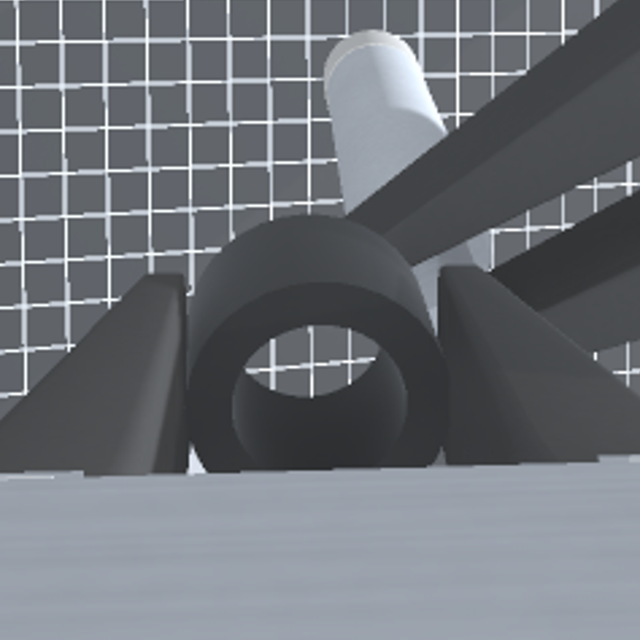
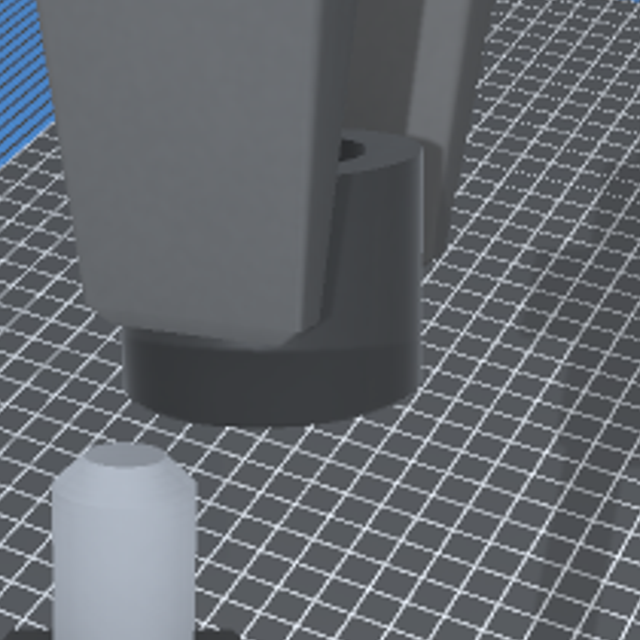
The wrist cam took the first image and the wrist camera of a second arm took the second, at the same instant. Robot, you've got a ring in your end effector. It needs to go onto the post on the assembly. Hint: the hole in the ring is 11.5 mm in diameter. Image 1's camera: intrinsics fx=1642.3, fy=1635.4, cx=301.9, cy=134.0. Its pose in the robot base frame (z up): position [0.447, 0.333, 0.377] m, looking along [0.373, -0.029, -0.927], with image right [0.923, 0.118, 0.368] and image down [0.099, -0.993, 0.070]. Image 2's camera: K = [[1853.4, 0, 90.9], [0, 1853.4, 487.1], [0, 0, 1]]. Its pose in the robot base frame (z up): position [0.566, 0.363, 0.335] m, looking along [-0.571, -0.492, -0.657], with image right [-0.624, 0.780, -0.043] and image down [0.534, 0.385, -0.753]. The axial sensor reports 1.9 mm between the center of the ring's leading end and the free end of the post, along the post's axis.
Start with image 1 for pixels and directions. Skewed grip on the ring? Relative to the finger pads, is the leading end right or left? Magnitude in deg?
Left, 2 deg

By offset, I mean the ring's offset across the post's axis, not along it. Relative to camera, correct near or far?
Far

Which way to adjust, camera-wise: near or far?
Far.

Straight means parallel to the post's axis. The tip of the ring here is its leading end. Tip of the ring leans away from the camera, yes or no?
No

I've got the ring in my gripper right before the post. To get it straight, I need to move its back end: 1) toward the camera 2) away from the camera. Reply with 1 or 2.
1
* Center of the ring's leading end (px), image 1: (306, 325)
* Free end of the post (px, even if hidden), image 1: (455, 362)
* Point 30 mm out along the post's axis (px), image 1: (512, 557)
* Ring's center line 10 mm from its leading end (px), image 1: (315, 383)
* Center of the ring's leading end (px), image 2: (271, 384)
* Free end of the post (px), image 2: (124, 454)
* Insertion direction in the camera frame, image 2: [0.00, 0.95, 0.32]
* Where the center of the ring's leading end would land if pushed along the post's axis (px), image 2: (270, 414)
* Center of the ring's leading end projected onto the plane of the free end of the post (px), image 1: (306, 316)
